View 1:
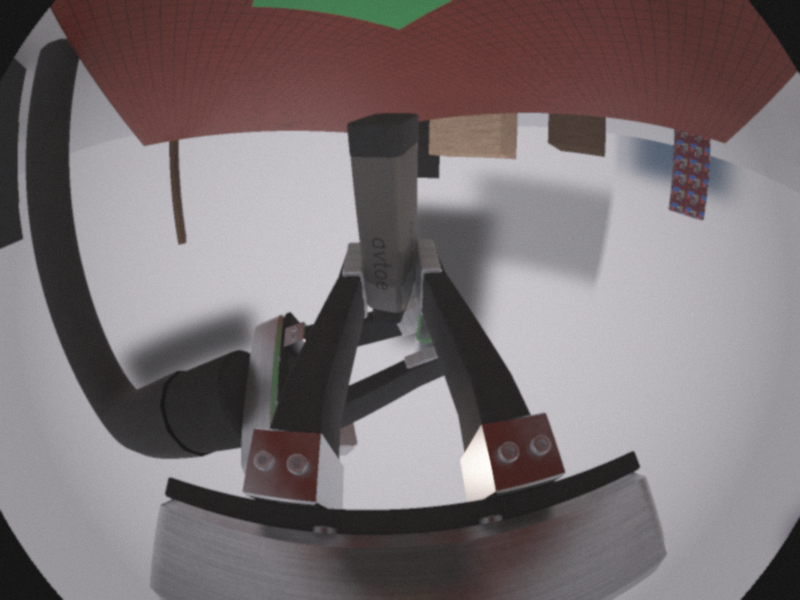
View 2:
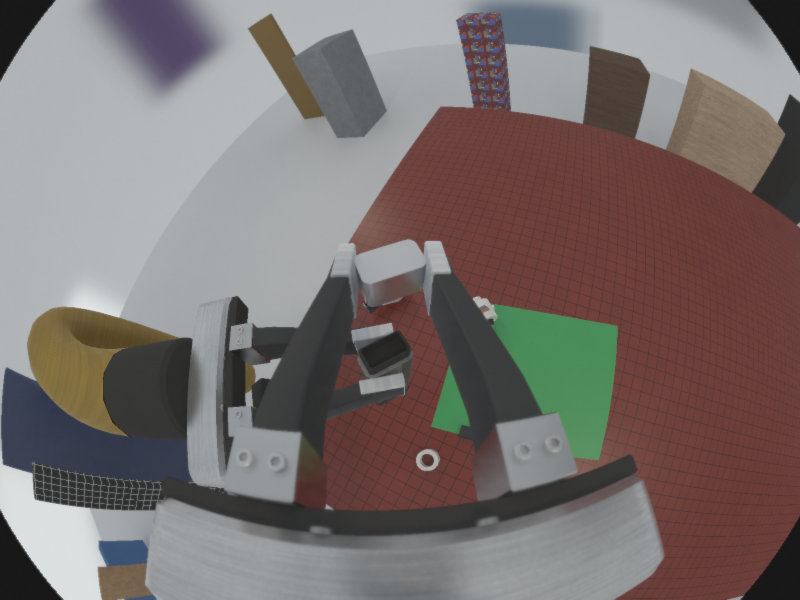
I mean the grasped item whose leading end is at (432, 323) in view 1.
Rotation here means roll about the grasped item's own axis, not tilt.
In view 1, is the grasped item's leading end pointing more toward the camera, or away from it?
Toward
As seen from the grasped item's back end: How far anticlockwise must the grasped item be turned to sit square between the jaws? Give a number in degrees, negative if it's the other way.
-20
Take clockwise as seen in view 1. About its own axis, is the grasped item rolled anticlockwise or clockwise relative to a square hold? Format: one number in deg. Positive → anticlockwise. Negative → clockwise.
-20
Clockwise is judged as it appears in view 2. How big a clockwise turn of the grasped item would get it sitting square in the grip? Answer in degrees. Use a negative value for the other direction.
20
